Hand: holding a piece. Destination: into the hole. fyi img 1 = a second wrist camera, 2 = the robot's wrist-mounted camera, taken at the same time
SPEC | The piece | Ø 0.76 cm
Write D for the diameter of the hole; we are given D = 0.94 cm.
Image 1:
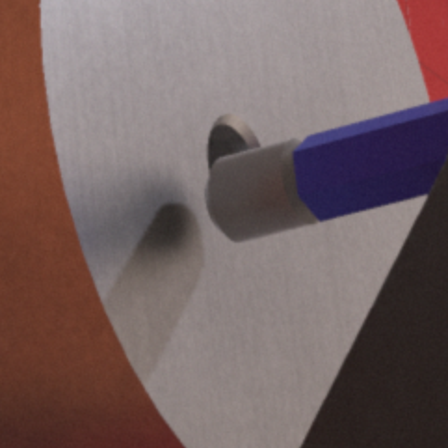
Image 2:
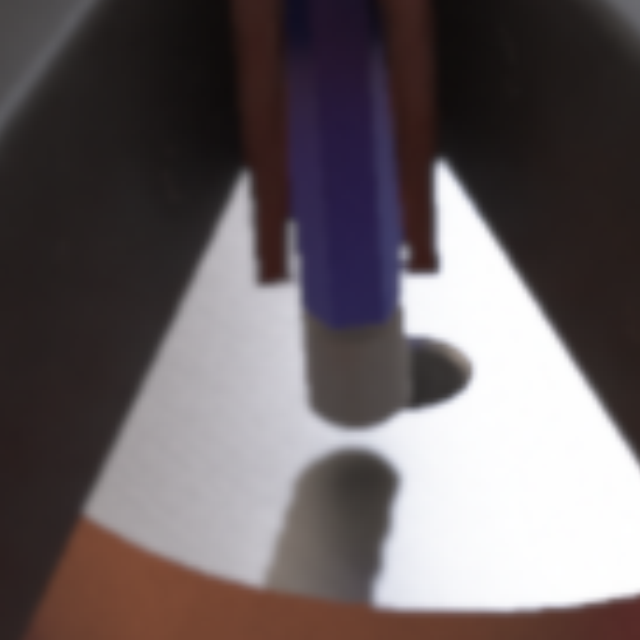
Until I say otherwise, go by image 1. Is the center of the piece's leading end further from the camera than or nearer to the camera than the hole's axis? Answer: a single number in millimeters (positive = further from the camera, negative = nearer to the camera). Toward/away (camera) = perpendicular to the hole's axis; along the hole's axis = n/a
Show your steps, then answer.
Image 1: leading end at (222, 202), hole at (239, 171)
Image 2: leading end at (358, 409), hole at (405, 372)
Let g be the gap along the axis, d the offset away from image 1's camera, and s the offset downward in image 1
s ≈ 2.3 mm
In image 1 it looks -2.1 mm out along the axis: 0.88 g + 0.48 d = -2.1
In image 2 it looks -3.5 mm across the axis (right is positive): 0.62 d + 0.78 s = -3.5
Solving: g = 2.3 mm, d = -8.5 mm
Answer: -8.5

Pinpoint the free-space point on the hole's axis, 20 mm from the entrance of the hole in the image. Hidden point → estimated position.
(432, 119)

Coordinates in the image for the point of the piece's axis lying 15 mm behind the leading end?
(374, 162)

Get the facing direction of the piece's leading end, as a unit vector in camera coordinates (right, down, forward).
[-0.92, 0.27, 0.28]

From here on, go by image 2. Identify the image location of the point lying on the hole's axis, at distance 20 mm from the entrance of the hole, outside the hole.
(392, 141)

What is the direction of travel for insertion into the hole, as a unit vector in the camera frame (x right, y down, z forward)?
[0.07, 0.93, 0.36]

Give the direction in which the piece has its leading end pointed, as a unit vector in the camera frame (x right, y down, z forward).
[0.07, 0.93, 0.36]

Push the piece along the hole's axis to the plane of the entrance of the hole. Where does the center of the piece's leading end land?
(360, 436)

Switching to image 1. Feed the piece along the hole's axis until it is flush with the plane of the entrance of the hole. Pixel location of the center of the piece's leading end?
(199, 208)

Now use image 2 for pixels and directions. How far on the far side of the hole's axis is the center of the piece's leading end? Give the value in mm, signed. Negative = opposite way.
-8.1

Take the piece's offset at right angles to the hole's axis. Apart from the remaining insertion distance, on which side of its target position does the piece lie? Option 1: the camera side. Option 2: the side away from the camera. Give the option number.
1
